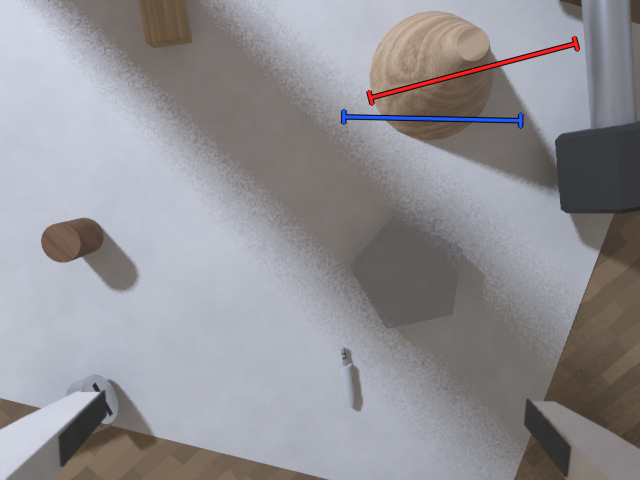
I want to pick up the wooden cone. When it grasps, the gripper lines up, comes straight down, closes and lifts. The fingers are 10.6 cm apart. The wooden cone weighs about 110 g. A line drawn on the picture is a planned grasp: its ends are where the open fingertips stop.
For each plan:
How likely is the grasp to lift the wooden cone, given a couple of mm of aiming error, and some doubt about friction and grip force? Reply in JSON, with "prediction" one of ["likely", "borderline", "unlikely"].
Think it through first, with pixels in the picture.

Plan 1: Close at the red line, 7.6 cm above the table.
Open fingertips: (370, 97) and (575, 43)
Way in: clear.
The fingers overlap it by 0.9 cm from their tips.
They meet a corner or a slope.
That's too steep for friction to hold.
Answer: {"prediction": "unlikely"}
